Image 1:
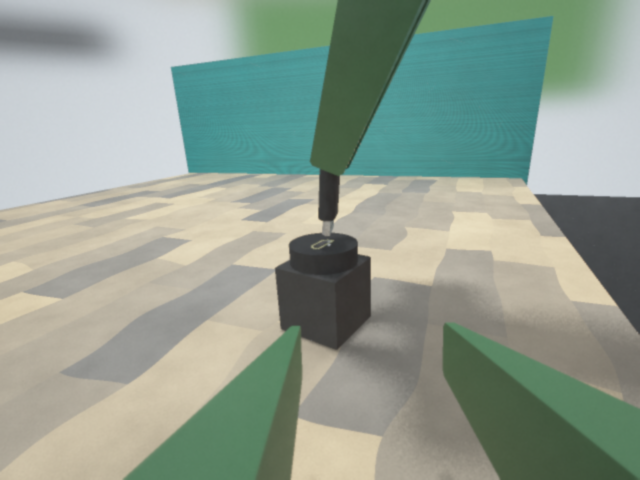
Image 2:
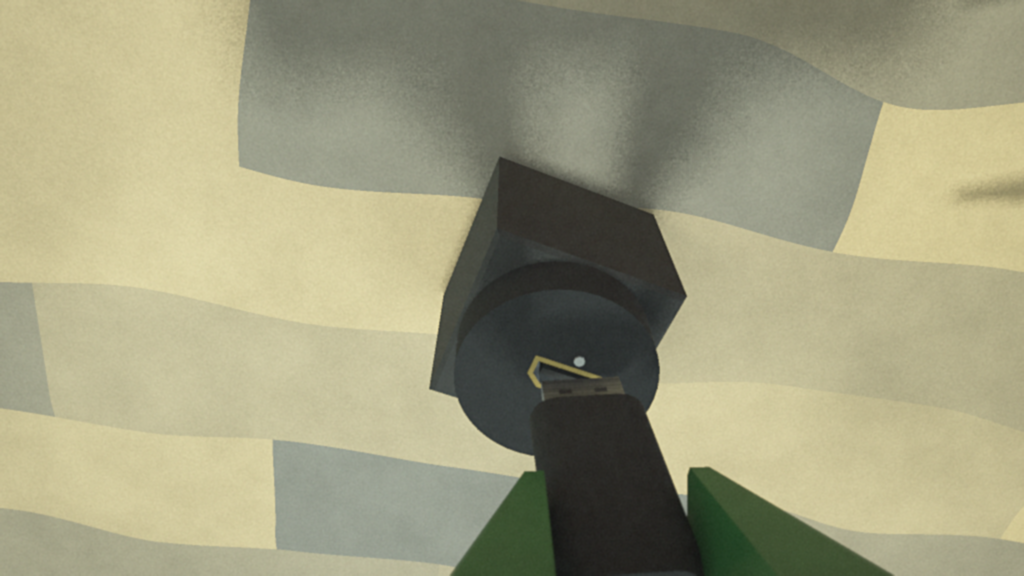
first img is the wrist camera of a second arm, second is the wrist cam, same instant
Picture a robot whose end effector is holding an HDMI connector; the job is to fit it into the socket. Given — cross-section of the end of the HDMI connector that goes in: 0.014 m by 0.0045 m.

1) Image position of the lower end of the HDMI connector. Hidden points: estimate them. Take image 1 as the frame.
(327, 231)

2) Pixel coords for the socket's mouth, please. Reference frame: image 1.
(321, 244)

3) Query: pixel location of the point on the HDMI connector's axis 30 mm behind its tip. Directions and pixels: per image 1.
(329, 177)

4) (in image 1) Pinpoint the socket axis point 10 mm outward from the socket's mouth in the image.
(320, 227)

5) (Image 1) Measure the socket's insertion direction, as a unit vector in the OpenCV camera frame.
[0.04, 0.94, 0.33]

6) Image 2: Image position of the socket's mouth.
(568, 381)

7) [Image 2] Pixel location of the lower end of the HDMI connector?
(579, 388)

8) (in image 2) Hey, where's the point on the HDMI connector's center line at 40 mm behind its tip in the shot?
(621, 547)

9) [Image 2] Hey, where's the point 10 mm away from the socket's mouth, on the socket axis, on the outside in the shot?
(571, 414)

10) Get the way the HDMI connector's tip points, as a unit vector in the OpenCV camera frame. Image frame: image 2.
[-0.06, -0.42, 0.91]

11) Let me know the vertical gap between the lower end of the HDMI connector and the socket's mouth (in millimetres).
8 mm

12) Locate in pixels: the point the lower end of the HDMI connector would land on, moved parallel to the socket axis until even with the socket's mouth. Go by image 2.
(576, 363)

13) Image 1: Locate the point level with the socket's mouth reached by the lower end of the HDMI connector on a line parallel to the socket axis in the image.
(328, 245)

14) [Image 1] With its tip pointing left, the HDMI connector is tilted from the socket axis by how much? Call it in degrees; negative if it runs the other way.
4

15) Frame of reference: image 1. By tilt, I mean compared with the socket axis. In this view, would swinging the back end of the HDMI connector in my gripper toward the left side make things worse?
No

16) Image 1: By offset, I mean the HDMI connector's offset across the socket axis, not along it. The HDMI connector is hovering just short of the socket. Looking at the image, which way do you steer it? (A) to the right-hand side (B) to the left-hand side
B

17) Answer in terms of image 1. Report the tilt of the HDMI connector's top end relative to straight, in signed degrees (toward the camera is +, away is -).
+4°

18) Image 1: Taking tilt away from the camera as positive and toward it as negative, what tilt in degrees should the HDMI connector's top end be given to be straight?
+4°

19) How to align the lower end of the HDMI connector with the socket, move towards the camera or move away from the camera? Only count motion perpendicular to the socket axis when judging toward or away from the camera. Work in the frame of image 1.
away

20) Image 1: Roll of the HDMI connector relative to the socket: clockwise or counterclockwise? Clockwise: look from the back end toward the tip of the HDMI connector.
counterclockwise

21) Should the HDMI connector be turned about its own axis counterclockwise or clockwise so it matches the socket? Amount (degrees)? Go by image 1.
clockwise, 23 degrees
